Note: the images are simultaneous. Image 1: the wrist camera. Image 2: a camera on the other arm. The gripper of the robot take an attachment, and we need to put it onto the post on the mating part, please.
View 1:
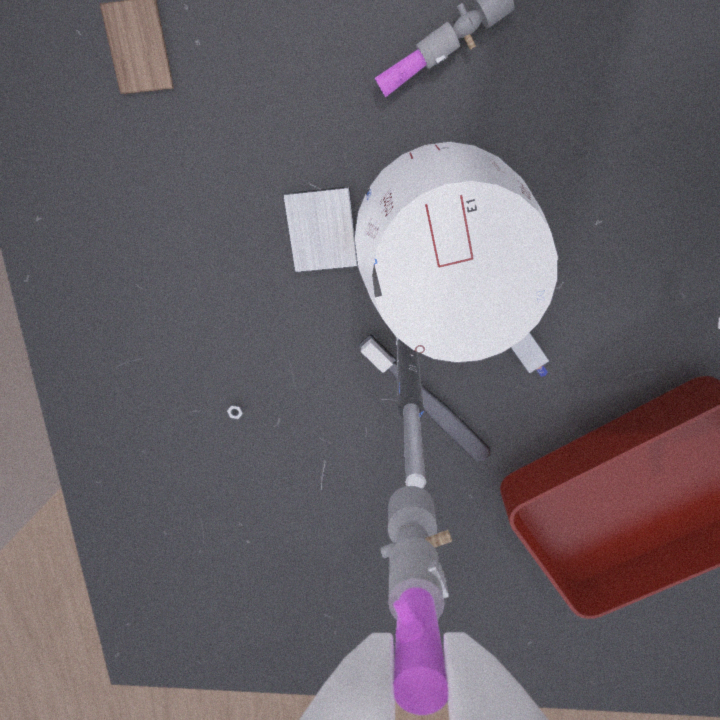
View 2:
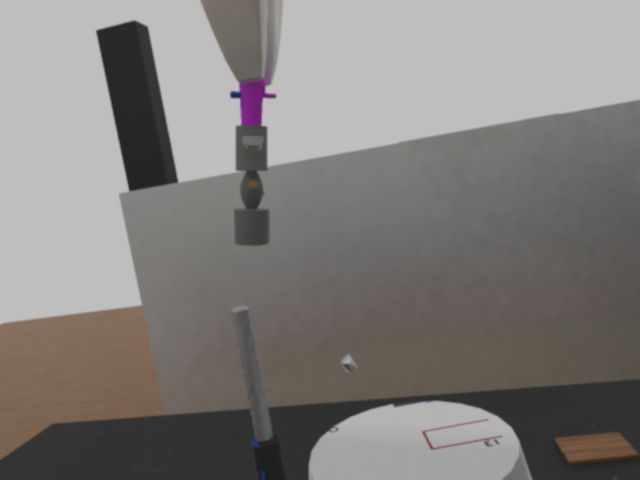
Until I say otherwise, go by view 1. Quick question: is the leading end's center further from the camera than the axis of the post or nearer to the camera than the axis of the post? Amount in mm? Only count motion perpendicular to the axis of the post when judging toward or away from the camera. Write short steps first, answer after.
View 1: leading end at [411, 506], post at [415, 483]
View 2: leading end at [251, 243], post at [240, 307]
Let g be the gap along the axis, d the offset away from view 1's camera, and s the offset to the right in view 1
s ≈ -2.1 mm
In view 1 it looks 7.5 mm out along the axis: 0.58 g + 0.82 d + 0.01 s = 7.5
In view 2 it looks 26.8 mm out along the axis: 0.98 g + 0.06 d - 0.19 s = 26.8
Solving: g = 27.6 mm, d = -10.3 mm
=> 10.3 mm nearer
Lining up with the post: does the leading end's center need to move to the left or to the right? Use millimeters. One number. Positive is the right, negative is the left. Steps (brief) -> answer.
Leading end at [411, 506], post at [415, 483]
Gap along the axis ≈ 27.6 mm
Pushed straight on, it lands at [409, 461]
Its miss has a component of 5.5 px to the left
Scale that way ≈ 2.56 px/mm
Offset = 5.5 / 2.56 = 2.1 mm
=> +2.1
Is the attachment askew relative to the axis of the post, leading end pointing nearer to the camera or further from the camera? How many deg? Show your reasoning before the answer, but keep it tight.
Leading end at [411, 506]
50 mm back along its center line: [416, 600]
If it were straight, that would be at [417, 629]
The difference has a component of 26.8 px nearer to the camera
At about 2.96 px/mm, that's 26.8 / 2.96 = 9.1 mm
Its tail end leans asin(9.1 / 50) = 10° that way, so its leading end points further from the camera
=> 10 degrees further
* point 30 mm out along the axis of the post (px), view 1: [419, 535]
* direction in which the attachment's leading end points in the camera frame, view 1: [0.07, -0.21, 0.98]
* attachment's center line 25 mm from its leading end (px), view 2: [251, 187]
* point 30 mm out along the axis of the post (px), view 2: [227, 242]
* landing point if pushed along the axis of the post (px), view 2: [262, 303]
